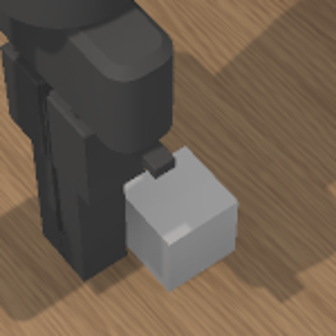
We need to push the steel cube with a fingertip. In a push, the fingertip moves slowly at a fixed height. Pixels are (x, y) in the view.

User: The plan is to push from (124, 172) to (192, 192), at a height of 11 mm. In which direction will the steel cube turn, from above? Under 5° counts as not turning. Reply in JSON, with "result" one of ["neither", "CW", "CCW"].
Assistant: {"result": "CW"}
